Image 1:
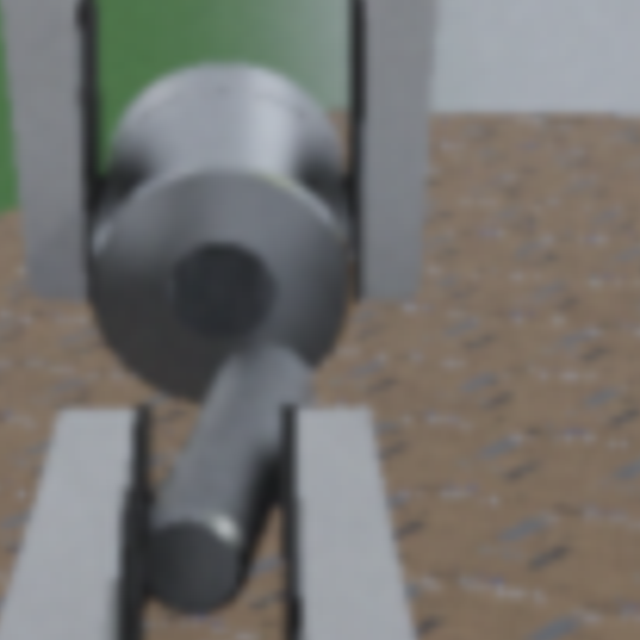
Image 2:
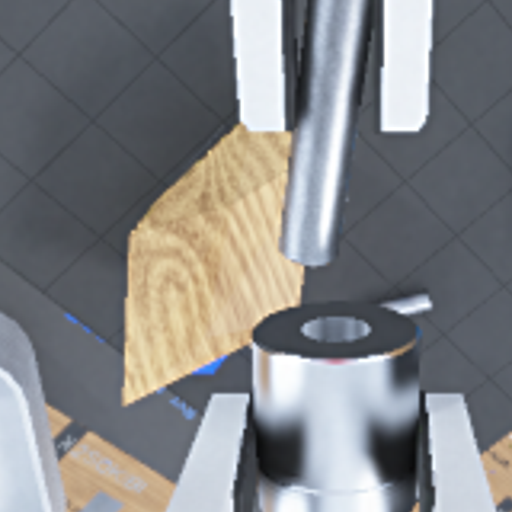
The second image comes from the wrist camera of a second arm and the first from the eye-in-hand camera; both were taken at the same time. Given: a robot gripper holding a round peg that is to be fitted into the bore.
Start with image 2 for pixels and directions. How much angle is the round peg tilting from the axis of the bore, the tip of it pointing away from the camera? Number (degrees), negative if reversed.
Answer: 8
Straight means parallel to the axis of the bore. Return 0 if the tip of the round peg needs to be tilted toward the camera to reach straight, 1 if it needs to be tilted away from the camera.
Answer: 0
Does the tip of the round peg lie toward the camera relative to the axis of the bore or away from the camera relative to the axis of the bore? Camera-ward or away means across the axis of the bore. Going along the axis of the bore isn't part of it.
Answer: away
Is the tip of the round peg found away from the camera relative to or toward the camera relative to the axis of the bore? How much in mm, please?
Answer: 5 mm away
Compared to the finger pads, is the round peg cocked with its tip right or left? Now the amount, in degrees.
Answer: 8 deg left
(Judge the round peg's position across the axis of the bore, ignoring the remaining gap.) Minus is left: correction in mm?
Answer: 3 mm
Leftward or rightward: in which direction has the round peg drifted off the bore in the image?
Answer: Leftward
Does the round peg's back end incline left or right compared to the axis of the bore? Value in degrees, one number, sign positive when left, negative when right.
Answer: -8
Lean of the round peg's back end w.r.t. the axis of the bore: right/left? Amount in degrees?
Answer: 8 deg right
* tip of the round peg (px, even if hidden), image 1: (267, 389)
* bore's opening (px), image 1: (222, 291)
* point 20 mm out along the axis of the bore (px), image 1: (218, 409)
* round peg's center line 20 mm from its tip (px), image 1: (224, 486)
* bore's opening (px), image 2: (336, 329)
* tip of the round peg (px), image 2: (307, 255)
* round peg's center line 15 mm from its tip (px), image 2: (323, 137)
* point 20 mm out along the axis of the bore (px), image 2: (334, 165)
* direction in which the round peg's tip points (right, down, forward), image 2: [-0.15, 0.82, 0.55]
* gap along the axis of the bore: 8 mm
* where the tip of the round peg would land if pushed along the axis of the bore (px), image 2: (309, 316)
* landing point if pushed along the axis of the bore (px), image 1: (267, 343)
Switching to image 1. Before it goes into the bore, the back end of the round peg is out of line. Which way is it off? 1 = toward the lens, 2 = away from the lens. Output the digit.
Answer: 1
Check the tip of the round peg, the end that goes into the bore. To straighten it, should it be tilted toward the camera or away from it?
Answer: Toward the camera
